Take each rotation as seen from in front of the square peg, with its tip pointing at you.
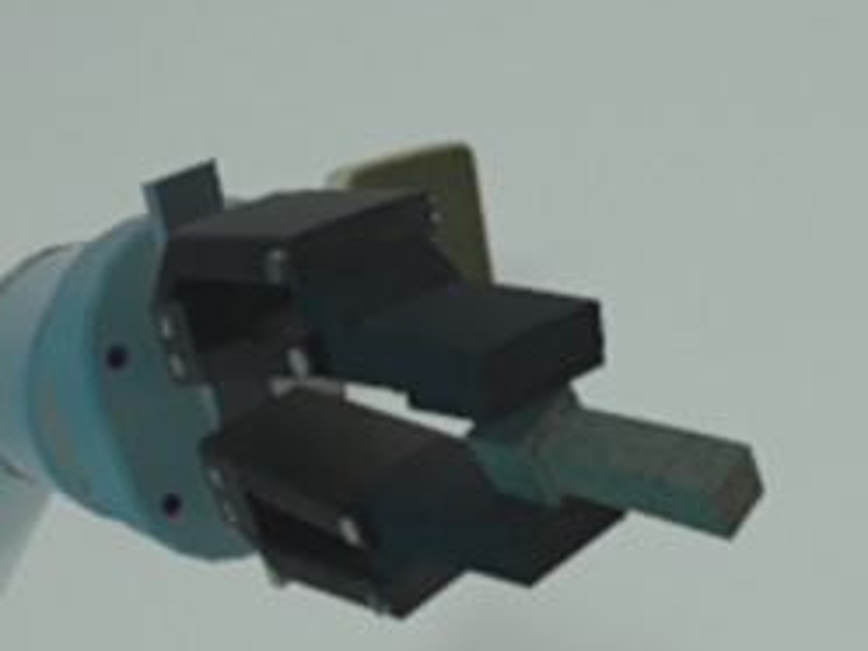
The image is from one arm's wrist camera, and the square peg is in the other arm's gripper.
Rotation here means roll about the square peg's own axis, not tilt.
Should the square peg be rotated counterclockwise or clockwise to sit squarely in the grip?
Clockwise

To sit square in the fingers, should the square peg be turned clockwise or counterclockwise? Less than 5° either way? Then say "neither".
Clockwise
